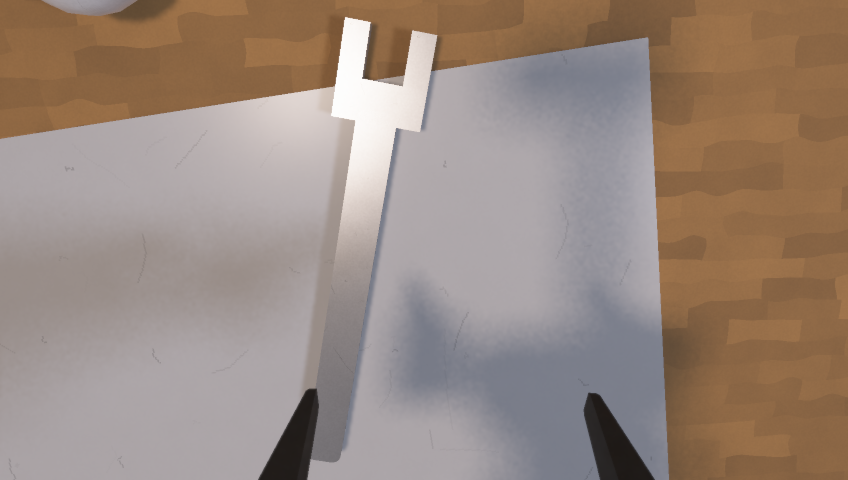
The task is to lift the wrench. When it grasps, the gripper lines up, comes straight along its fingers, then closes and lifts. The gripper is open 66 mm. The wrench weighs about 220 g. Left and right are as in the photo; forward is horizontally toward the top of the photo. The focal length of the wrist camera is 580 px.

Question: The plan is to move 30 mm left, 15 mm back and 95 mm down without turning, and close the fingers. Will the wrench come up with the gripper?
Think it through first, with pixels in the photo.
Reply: Open fingertips: (286, 309) and (447, 312)
Their height above the table: 5 mm
Way in: clear.
The fingers overlap it by 6 mm from their tips.
Width at the pads: 16 mm
Once gripped, the pads press on it head-on.
Weight: about 220 g
Center of mass: (357, 242)
The pads can hold that.
Answer: Yes.

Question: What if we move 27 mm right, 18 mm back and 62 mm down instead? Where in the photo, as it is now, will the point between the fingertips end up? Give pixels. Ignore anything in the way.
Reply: (515, 352)

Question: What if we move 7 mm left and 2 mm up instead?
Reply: (424, 404)
